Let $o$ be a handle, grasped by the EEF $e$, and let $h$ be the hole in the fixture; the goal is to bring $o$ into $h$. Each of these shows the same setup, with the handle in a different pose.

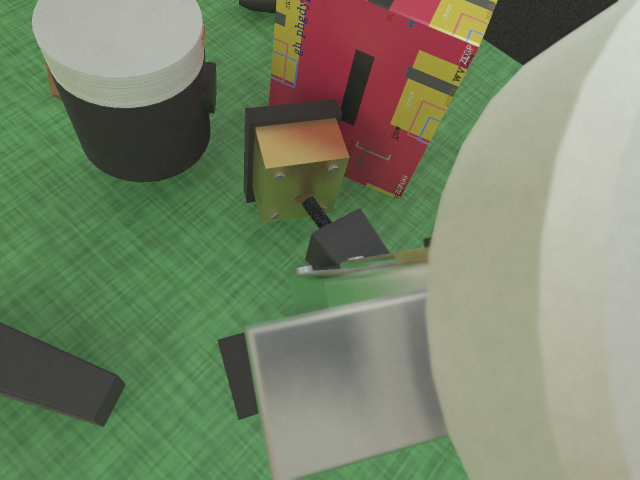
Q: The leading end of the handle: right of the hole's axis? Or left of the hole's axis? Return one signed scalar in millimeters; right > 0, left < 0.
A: 1.5
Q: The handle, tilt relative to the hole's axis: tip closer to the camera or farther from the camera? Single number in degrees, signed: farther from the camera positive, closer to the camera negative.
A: -4
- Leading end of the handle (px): (307, 200)

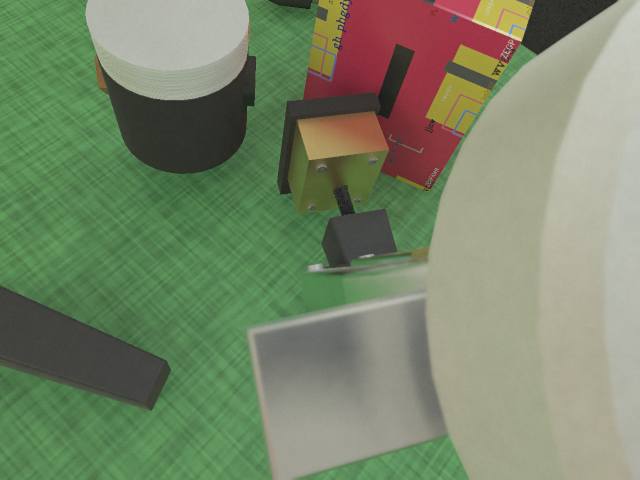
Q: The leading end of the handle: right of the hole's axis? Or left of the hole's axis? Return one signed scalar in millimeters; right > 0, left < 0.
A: 0.0
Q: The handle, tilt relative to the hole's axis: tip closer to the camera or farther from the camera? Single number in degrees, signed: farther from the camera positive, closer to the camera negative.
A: 0
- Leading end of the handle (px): (340, 189)

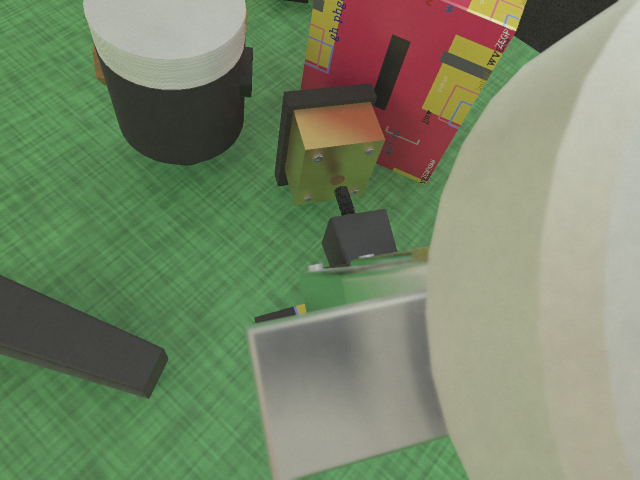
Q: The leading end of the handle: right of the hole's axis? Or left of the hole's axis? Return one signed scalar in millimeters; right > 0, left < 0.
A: 0.3
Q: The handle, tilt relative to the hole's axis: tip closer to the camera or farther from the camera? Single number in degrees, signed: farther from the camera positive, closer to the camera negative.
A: -1
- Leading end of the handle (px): (340, 189)

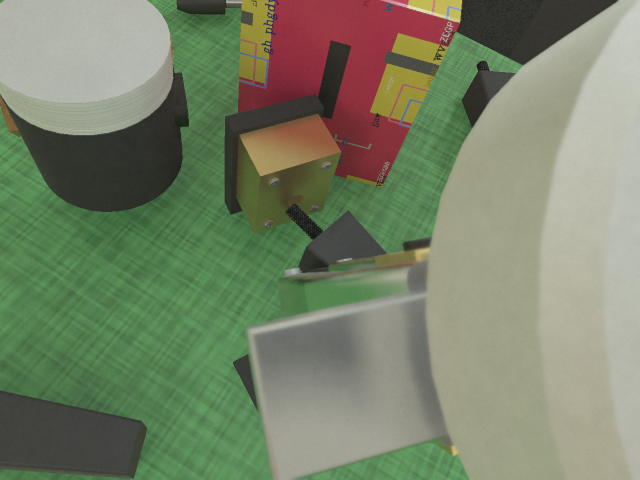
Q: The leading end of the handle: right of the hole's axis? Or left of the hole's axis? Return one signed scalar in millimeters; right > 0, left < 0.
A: -3.2
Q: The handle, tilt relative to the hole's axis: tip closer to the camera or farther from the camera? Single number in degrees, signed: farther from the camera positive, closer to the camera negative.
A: -11
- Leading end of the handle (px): (290, 208)

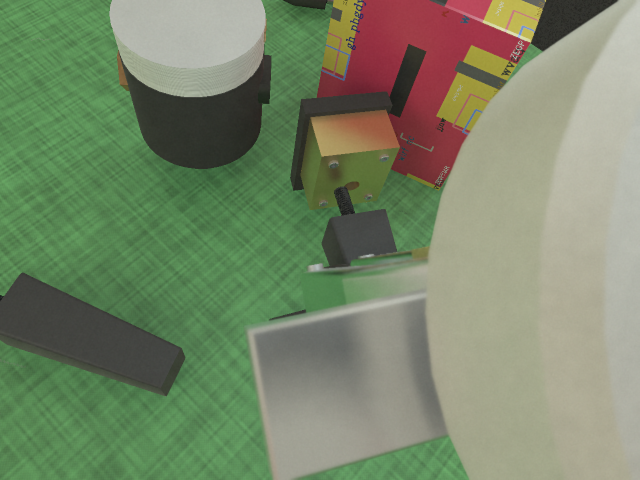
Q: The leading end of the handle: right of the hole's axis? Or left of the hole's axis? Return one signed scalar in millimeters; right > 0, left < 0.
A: -5.1
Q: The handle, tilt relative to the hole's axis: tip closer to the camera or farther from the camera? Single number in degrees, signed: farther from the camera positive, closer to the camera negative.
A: 0
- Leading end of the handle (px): (340, 189)

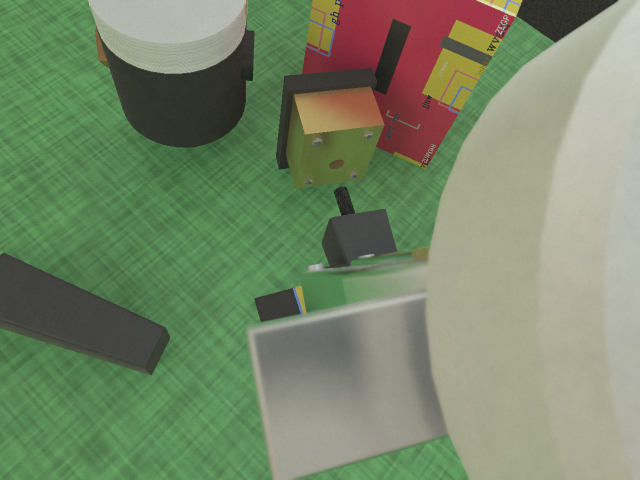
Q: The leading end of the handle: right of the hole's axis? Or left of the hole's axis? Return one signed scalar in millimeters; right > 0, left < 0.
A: -1.6
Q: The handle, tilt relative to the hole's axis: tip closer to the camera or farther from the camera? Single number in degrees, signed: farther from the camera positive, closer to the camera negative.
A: 2
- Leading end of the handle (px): (340, 189)
